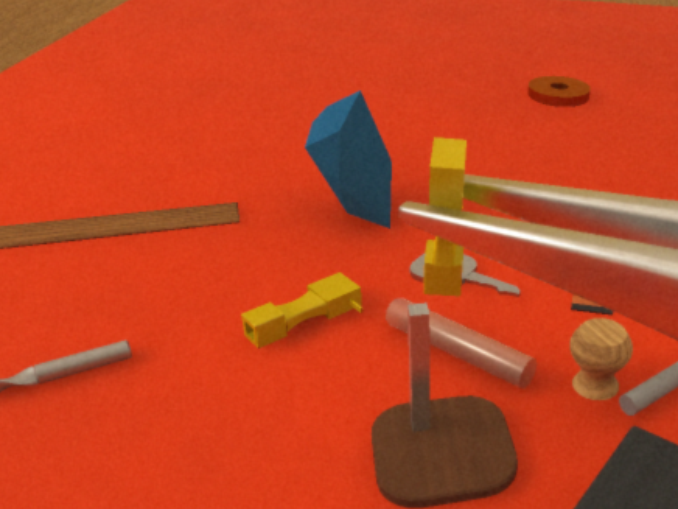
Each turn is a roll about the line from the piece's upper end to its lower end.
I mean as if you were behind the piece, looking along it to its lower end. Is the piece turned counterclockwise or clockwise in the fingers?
Counterclockwise
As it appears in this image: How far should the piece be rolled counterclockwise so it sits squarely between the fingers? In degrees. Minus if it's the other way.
-26
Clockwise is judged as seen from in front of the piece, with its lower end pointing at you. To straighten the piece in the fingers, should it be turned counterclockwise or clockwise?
Counterclockwise
